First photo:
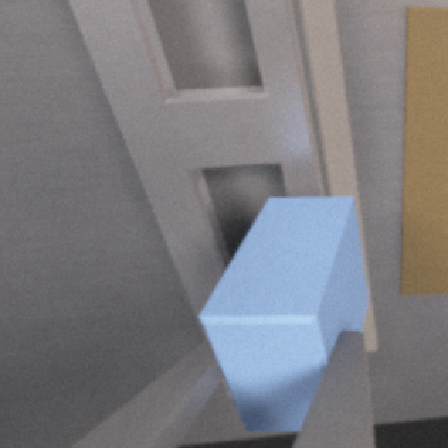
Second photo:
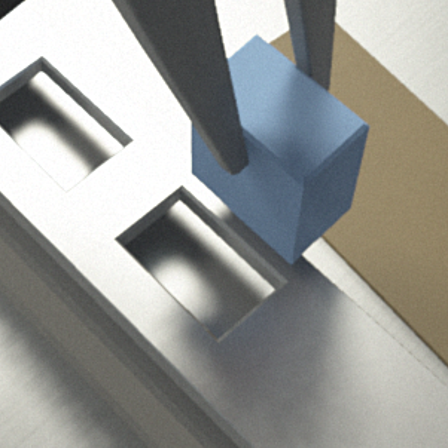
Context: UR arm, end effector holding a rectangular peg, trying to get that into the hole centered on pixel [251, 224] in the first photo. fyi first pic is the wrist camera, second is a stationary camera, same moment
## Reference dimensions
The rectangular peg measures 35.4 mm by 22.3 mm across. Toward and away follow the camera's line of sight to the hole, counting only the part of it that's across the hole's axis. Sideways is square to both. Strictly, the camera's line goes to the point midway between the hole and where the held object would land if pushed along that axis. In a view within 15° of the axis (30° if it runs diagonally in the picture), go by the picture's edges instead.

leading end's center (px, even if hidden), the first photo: (323, 249)
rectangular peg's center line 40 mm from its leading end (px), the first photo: (285, 356)
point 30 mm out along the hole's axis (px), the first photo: (228, 288)
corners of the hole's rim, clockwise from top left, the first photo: (191, 171), (279, 165), (302, 270), (226, 276)
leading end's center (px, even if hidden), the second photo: (269, 192)
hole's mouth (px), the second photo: (199, 260)
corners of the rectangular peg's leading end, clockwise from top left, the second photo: (196, 175), (249, 128), (344, 209), (290, 260)
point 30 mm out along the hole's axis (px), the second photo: (211, 202)
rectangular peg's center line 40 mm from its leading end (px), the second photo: (277, 119)
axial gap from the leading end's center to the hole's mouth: 13 mm
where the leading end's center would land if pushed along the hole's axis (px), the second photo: (262, 217)
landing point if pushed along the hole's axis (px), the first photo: (326, 225)
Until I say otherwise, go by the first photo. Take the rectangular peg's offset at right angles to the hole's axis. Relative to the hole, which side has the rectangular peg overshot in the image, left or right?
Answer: Right
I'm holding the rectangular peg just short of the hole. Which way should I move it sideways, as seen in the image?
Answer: Left.
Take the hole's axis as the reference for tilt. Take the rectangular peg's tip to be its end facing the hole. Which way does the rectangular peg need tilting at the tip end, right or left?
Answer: Left
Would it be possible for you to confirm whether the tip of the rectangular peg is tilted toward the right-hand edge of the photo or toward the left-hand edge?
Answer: It is tilted toward the right-hand edge.
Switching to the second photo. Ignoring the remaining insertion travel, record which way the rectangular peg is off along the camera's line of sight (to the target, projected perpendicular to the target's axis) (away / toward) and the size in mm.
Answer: Away, 17 mm
